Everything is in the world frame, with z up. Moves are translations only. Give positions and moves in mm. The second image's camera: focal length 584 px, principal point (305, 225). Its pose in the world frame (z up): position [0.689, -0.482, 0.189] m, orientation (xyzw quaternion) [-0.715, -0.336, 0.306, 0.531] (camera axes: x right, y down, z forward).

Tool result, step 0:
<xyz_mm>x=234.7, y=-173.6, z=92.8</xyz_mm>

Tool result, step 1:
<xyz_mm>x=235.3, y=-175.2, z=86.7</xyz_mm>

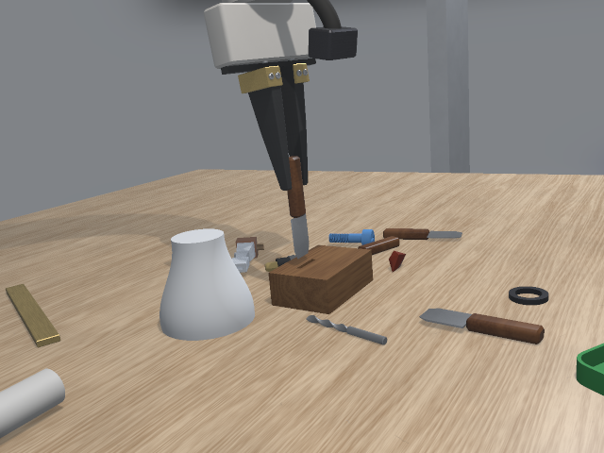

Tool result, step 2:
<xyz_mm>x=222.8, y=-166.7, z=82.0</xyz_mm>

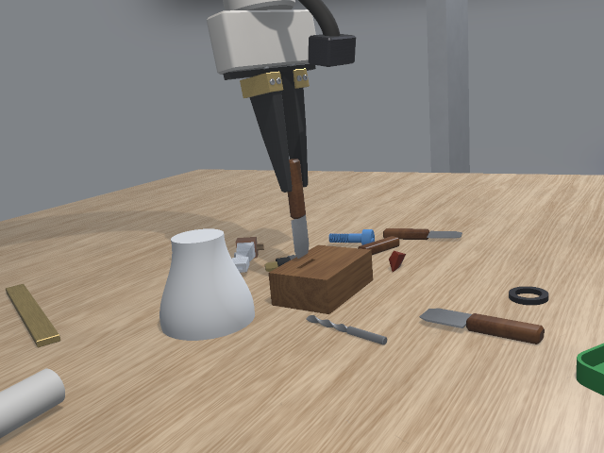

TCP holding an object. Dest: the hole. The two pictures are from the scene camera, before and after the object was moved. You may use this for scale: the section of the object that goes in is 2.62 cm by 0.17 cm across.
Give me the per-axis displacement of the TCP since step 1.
x=-12.5, y=8.5, z=-4.7
